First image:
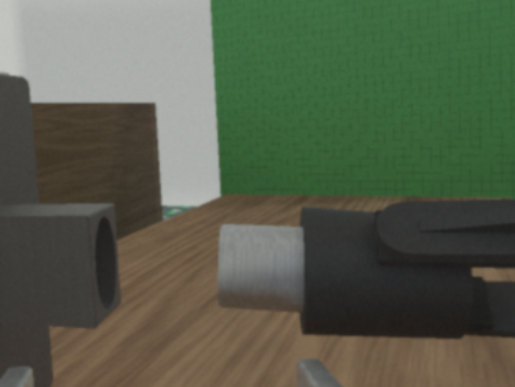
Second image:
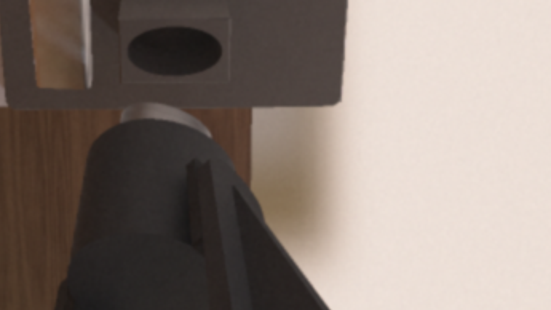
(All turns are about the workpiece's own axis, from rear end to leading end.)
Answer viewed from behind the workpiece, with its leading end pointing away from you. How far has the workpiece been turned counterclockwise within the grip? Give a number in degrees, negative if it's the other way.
26
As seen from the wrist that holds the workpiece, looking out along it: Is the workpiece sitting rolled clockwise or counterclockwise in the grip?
Counterclockwise
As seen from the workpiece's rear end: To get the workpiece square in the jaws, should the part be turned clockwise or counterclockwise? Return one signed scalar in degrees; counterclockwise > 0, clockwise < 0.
-26
